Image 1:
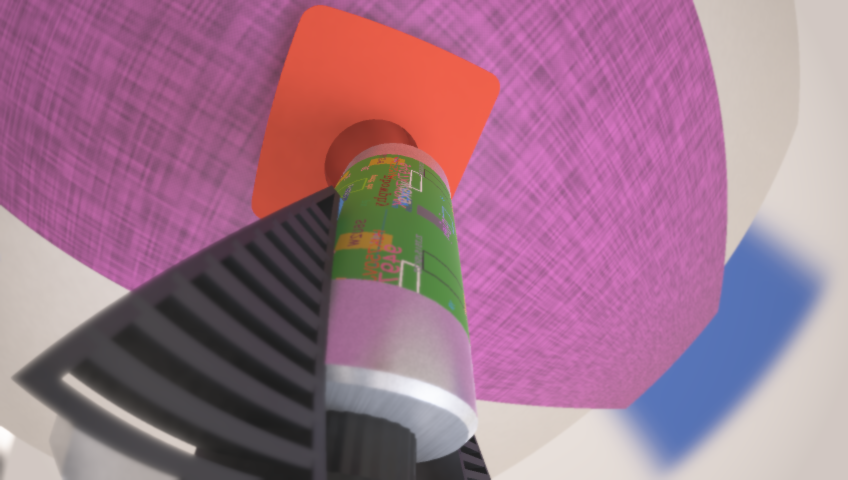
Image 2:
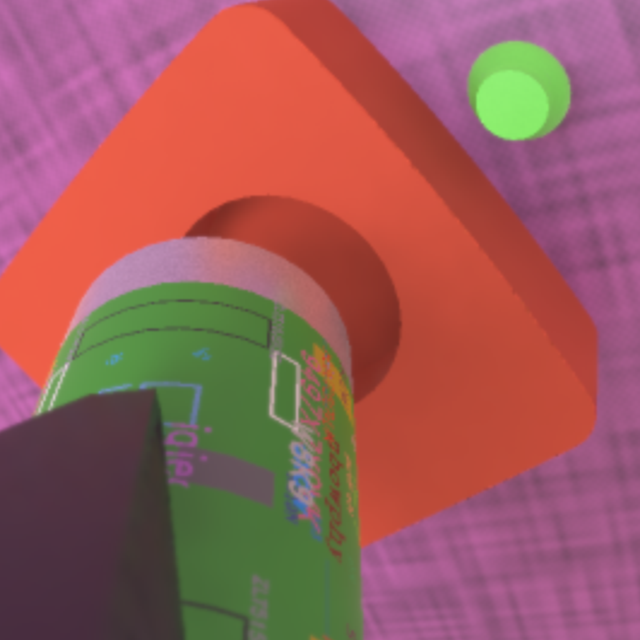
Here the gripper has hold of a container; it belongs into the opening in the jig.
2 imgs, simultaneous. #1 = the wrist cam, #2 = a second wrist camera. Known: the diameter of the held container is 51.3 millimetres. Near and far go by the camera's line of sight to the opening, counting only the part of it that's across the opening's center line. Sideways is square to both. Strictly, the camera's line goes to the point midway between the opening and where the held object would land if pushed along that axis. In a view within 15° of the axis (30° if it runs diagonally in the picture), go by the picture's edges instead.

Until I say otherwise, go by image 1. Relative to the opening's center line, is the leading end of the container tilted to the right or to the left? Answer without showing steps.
right
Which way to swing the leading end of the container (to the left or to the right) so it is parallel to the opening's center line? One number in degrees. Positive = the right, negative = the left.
-18
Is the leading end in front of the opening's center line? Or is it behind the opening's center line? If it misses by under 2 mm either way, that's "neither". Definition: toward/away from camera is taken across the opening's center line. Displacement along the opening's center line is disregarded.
behind
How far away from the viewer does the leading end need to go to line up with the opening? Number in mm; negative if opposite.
-5
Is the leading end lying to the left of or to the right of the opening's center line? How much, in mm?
3 mm right
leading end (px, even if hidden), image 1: (394, 194)
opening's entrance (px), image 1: (373, 167)
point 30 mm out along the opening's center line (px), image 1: (384, 188)
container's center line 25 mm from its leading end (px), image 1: (389, 222)
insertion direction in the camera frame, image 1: [-0.31, -0.52, 0.80]
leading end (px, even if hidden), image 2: (209, 356)
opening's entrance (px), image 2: (279, 312)
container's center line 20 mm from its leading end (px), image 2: (196, 428)
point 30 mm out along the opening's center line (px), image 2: (224, 382)
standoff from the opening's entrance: 30 mm
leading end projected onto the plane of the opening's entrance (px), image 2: (267, 289)
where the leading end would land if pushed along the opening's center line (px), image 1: (381, 172)
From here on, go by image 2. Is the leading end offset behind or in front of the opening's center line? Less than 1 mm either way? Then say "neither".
in front
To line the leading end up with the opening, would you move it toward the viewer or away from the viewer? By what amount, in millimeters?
3 mm away
